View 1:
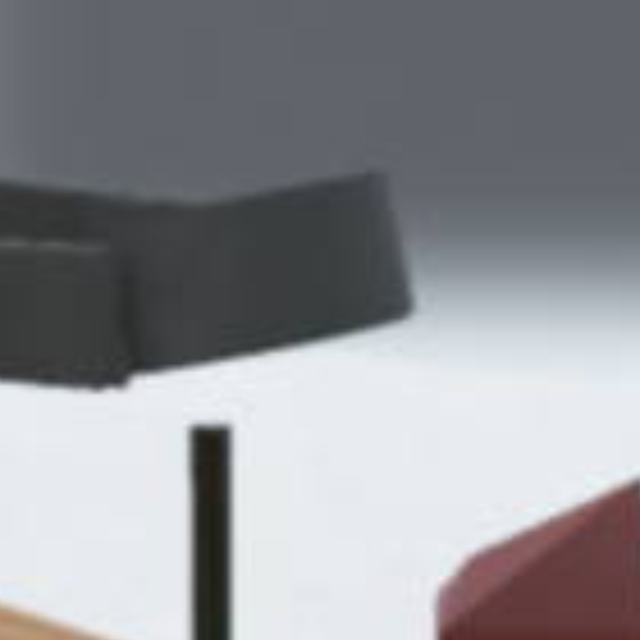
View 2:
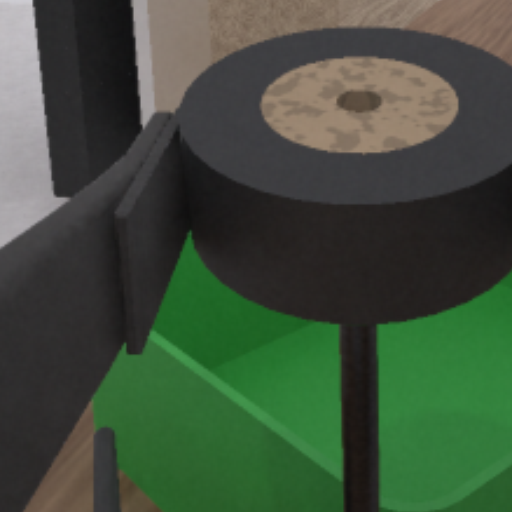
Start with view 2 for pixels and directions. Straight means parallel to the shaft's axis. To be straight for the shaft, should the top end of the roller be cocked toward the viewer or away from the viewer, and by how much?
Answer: Away from the viewer, 12°
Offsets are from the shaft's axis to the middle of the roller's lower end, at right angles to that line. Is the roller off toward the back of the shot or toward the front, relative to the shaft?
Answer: Toward the back
